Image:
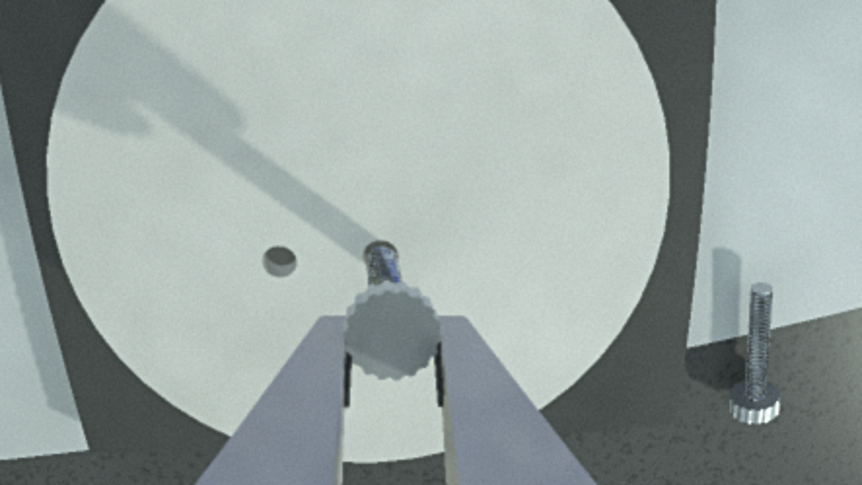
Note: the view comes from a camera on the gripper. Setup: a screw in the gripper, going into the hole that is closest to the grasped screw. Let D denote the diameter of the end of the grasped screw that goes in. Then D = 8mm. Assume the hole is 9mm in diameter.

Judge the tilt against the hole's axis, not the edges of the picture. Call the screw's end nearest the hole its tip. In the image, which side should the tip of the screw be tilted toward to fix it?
Right
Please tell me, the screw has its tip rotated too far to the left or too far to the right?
Too far to the left.
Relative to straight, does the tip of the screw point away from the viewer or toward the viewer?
away
